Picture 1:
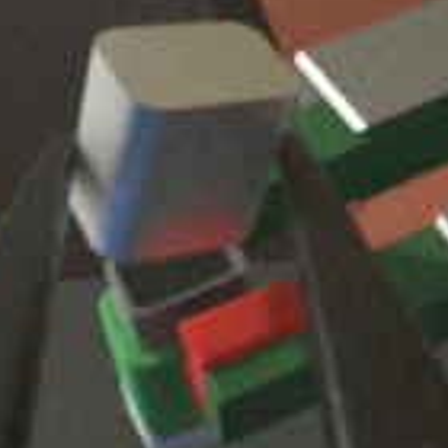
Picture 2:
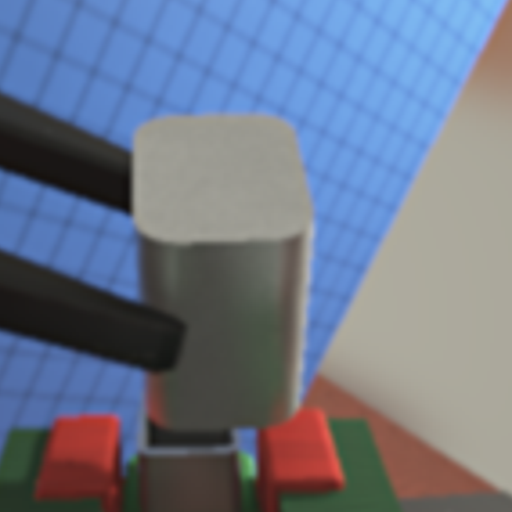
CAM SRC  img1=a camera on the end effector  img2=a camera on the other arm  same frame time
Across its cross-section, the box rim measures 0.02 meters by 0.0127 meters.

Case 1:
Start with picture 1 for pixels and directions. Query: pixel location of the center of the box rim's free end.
x=175, y=264
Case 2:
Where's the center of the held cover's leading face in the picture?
x=159, y=212
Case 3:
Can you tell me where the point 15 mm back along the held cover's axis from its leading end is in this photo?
x=180, y=134
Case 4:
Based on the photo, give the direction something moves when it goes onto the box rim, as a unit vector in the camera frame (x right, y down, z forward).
[0.18, 0.74, 0.65]
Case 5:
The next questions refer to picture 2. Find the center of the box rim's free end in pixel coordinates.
x=187, y=417
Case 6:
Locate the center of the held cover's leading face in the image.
x=217, y=357
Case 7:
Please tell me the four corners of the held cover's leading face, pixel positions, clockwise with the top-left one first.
x=144, y=295, x=280, y=291, x=304, y=428, x=144, y=434
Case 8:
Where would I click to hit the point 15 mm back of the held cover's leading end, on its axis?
x=218, y=262
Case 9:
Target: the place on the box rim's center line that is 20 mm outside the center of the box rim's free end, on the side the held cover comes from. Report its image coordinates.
x=183, y=270
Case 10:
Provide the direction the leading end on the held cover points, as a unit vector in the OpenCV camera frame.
[0.01, 0.76, 0.64]
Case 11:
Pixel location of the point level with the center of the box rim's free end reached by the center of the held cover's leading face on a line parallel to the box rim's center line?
x=218, y=416
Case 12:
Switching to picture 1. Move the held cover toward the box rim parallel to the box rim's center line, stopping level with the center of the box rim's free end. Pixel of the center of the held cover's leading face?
x=166, y=246
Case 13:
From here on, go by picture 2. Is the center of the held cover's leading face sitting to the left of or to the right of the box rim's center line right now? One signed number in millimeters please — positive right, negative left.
4.0
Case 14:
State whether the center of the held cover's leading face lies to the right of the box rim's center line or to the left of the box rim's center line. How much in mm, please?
4.0 mm right
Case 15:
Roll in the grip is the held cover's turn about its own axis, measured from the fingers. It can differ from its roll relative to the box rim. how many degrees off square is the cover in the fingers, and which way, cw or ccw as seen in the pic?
24.4° ccw
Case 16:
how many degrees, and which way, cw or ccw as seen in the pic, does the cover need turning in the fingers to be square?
24.4° cw
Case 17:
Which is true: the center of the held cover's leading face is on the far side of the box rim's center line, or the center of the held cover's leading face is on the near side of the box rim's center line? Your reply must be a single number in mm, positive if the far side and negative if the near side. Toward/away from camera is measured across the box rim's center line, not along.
-0.1
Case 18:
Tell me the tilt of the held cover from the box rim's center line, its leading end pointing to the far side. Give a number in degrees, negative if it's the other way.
19.8
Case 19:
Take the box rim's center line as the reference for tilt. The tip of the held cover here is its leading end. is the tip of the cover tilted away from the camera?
yes
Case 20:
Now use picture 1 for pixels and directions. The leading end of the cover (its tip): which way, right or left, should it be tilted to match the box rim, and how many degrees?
Right, 19.1°
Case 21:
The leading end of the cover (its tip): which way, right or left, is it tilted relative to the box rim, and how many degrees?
Left, 19.1°
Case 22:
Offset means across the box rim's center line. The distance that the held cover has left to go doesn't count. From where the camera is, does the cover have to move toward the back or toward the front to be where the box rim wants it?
front
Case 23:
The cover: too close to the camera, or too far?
Too far
